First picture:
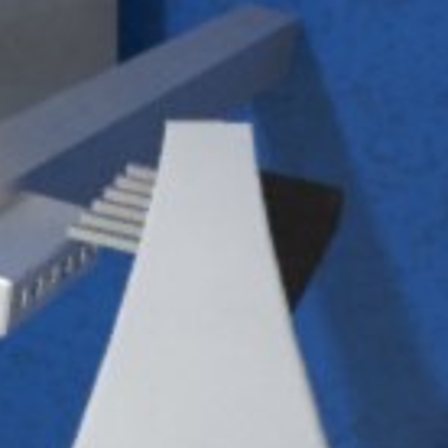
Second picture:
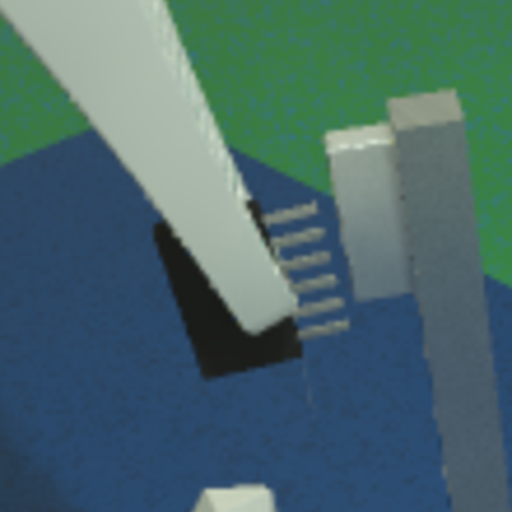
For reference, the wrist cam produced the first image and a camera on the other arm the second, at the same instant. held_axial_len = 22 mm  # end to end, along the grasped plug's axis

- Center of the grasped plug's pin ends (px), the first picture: (100, 197)
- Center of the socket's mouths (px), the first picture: (59, 272)
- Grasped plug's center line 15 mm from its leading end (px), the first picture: (248, 231)
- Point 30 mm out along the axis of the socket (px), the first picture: (351, 360)
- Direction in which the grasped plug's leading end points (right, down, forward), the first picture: [-0.96, -0.22, 0.19]
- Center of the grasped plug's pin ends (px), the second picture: (333, 267)
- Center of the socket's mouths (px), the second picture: (339, 220)
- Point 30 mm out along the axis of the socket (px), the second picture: (129, 253)
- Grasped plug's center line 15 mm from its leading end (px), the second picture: (229, 292)
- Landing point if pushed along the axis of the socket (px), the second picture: (346, 265)
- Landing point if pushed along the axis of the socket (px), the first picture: (82, 192)
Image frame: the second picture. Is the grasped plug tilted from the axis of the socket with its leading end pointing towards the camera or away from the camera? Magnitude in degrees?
1 degree towards
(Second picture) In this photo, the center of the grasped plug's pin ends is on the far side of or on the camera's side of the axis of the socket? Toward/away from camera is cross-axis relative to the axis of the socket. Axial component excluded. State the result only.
Camera's side
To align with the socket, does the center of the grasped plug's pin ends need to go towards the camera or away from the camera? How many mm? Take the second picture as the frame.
5 mm away
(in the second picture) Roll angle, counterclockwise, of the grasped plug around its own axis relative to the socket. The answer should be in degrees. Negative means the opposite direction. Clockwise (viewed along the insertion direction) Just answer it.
+4
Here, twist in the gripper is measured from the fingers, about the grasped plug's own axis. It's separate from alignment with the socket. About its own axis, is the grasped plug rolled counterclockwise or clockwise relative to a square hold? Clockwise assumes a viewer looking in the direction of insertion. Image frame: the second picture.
Clockwise
